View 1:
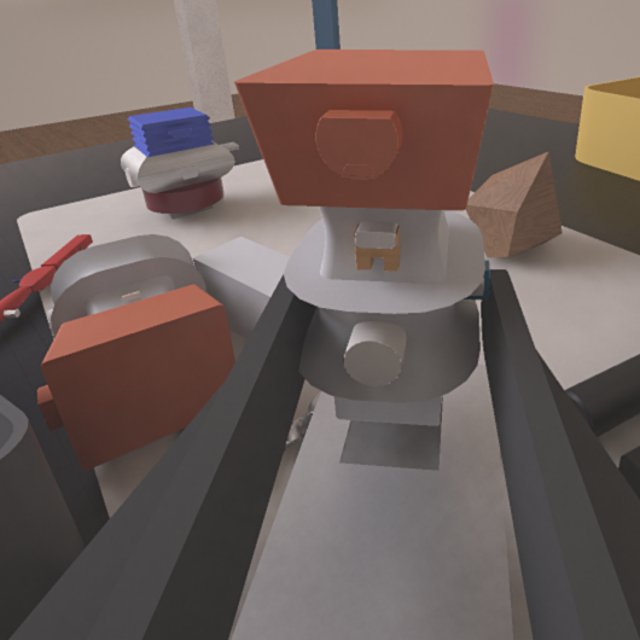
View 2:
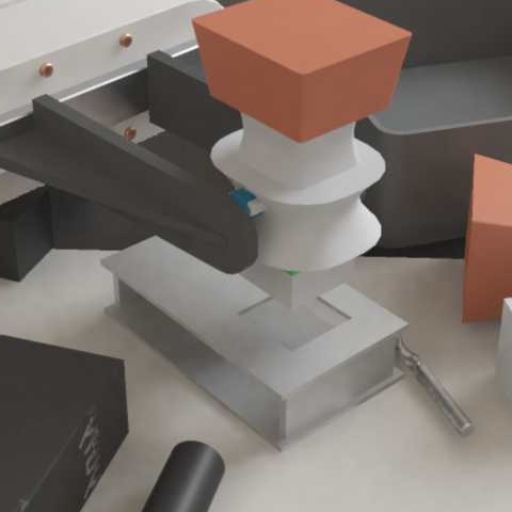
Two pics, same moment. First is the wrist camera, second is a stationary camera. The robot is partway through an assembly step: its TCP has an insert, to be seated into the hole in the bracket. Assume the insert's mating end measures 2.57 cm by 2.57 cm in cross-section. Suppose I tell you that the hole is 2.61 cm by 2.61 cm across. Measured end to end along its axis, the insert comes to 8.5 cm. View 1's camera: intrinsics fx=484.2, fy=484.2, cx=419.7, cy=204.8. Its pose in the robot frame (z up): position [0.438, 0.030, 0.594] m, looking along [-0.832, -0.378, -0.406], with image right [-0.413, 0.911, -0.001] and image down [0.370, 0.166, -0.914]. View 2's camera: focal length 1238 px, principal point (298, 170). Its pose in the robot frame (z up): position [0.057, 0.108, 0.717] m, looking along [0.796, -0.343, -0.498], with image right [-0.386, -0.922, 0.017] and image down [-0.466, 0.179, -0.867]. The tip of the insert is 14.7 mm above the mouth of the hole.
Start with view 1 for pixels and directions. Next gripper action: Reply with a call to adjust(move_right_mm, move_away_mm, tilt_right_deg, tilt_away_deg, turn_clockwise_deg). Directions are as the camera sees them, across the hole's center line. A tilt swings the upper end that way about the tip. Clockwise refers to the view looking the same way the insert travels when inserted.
adjust(-0.2, 0.0, 0, 0, 0)

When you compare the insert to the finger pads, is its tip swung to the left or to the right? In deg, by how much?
0 deg

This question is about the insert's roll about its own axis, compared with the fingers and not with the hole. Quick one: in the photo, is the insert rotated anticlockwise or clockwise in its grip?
It's rotated clockwise in its grip.

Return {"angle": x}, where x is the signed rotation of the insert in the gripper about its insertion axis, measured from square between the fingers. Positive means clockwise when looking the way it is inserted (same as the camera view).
{"angle": 5}
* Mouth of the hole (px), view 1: (395, 425)
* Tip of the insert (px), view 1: (394, 386)
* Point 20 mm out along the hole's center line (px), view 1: (393, 370)
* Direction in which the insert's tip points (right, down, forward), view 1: [0.01, 0.91, 0.41]
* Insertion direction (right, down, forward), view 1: [0.00, 0.91, 0.41]
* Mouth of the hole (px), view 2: (294, 315)
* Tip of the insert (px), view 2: (294, 277)
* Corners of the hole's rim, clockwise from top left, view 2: (236, 313), (297, 282), (352, 318), (291, 351)
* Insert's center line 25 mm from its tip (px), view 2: (296, 209)
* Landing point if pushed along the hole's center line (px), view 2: (294, 315)
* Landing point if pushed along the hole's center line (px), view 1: (395, 425)
